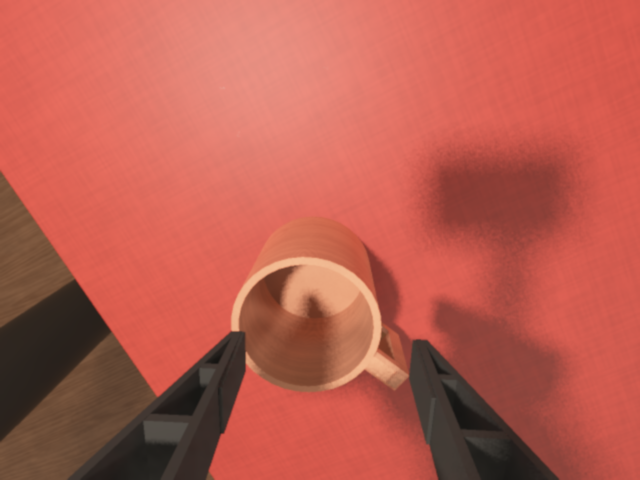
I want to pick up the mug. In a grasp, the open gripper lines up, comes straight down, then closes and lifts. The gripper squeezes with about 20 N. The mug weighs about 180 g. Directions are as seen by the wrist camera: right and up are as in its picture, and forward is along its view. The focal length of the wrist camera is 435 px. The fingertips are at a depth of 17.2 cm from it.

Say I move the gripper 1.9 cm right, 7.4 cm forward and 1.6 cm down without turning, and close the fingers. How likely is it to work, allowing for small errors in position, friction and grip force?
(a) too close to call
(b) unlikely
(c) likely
b
